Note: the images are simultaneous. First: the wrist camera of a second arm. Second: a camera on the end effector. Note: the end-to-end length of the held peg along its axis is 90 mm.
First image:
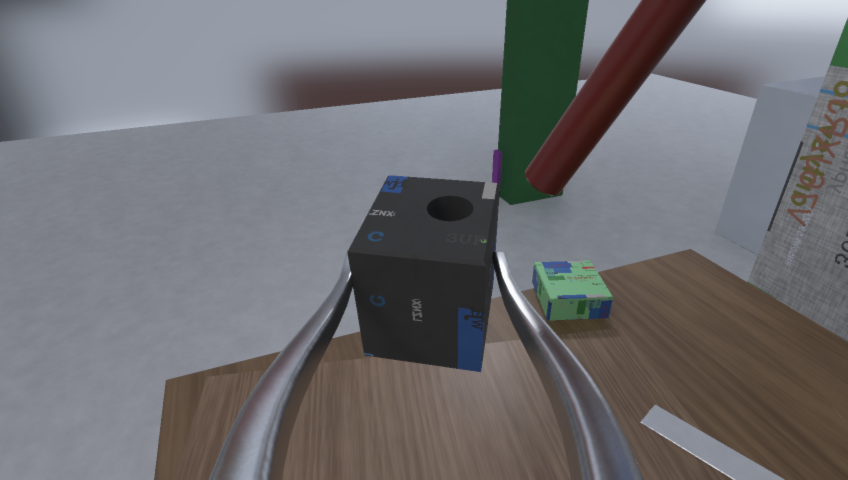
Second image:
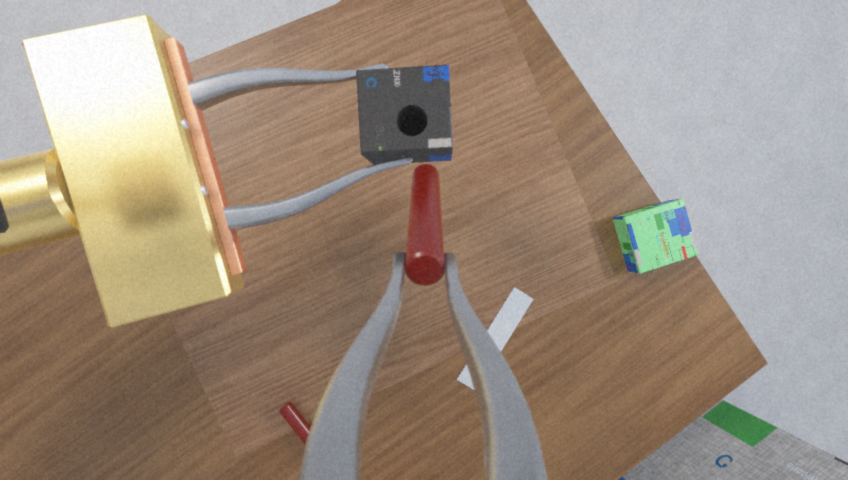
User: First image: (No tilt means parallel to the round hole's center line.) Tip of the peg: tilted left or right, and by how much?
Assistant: Left by 25.7°
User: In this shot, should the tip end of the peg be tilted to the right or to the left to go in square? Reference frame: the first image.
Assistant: It should be tilted to the right.
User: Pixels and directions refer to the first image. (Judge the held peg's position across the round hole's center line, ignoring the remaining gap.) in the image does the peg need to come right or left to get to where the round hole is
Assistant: left
